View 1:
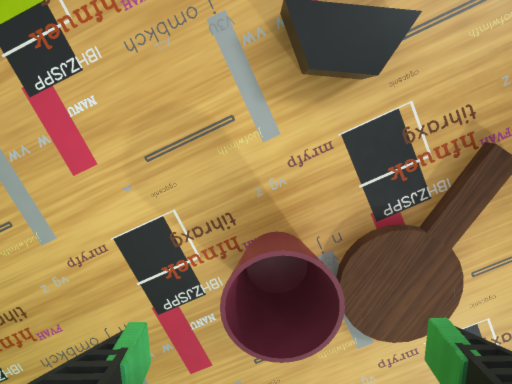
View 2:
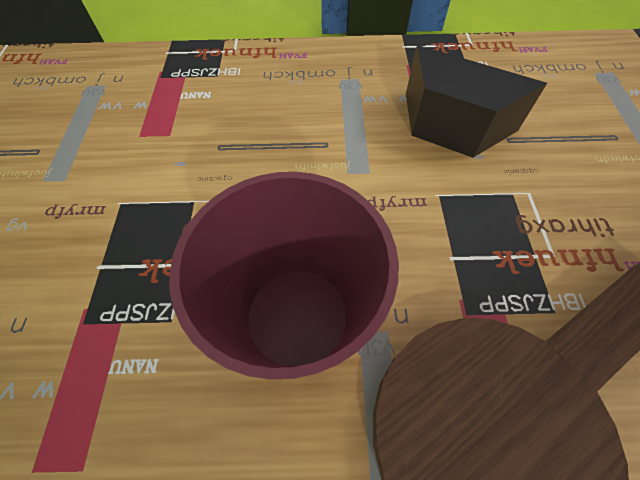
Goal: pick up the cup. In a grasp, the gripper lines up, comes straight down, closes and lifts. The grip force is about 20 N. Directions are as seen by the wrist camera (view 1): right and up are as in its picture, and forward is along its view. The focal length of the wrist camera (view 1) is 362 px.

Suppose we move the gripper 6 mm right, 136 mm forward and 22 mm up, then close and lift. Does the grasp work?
No.

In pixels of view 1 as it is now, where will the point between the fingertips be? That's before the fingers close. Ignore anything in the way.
[280, 237]

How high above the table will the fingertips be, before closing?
35 mm

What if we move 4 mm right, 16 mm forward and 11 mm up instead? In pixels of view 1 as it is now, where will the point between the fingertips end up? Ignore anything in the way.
[293, 299]

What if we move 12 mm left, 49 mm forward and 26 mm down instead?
[255, 352]

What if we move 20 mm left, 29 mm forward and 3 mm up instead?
[239, 307]

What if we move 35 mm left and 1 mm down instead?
[193, 343]

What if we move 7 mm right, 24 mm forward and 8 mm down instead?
[299, 337]

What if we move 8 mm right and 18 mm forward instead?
[303, 323]

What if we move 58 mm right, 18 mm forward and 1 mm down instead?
[420, 325]

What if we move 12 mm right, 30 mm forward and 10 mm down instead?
[307, 336]
